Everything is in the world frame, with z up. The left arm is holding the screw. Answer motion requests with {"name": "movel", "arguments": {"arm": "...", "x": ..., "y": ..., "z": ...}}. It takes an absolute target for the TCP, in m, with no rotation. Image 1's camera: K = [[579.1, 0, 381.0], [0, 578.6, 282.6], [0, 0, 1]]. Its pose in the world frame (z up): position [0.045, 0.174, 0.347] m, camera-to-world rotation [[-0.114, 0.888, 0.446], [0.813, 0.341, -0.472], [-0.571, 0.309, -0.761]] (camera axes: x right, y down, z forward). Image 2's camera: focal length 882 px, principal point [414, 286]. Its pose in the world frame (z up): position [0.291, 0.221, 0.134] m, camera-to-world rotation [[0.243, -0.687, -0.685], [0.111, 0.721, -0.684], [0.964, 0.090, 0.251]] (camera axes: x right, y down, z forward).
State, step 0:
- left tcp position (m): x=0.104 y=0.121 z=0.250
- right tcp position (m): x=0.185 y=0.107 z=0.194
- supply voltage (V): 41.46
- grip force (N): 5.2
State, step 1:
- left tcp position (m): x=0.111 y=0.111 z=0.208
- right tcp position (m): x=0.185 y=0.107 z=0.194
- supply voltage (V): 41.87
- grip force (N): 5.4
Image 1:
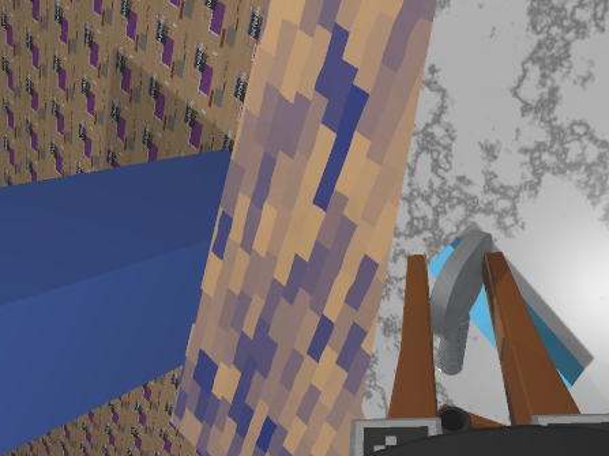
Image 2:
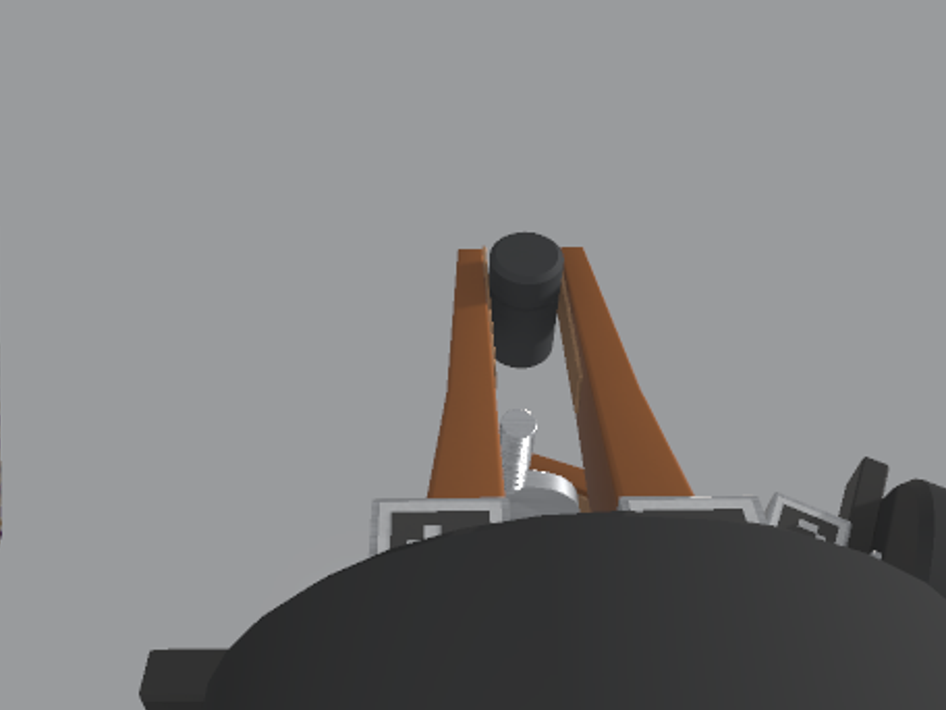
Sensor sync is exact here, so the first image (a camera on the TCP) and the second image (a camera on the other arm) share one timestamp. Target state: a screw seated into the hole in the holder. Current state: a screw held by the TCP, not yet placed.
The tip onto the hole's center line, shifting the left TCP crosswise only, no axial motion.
{"name": "movel", "arguments": {"arm": "left", "x": 0.110, "y": 0.112, "z": 0.206}}
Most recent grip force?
5.4 N
